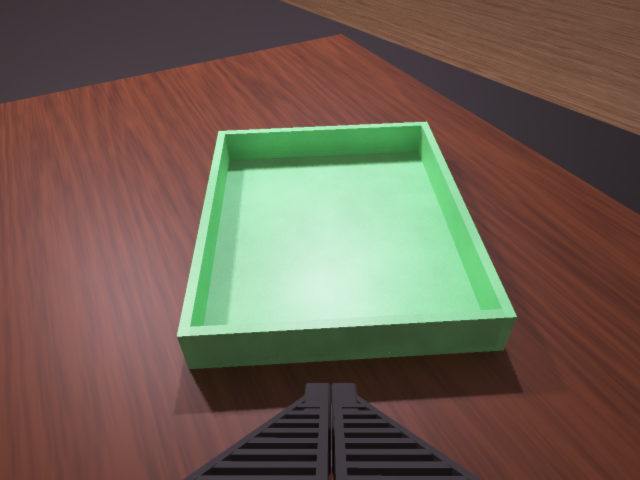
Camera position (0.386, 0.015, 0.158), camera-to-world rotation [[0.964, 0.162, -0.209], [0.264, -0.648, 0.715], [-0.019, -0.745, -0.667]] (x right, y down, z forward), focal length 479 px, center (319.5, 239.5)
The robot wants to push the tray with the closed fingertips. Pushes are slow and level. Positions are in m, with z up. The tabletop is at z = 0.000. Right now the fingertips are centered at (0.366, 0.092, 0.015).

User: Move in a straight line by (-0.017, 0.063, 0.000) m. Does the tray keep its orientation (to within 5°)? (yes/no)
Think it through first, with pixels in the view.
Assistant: The push goes from (331, 402) to (329, 261).
In the view, it goes mostly up.
The center of mass is at (333, 226). Projected to the push's height, it's at (333, 210).
The push's line passes through the center of mass.
Pushing up, through the center of mass, slides it with almost no turn.
Answer: yes
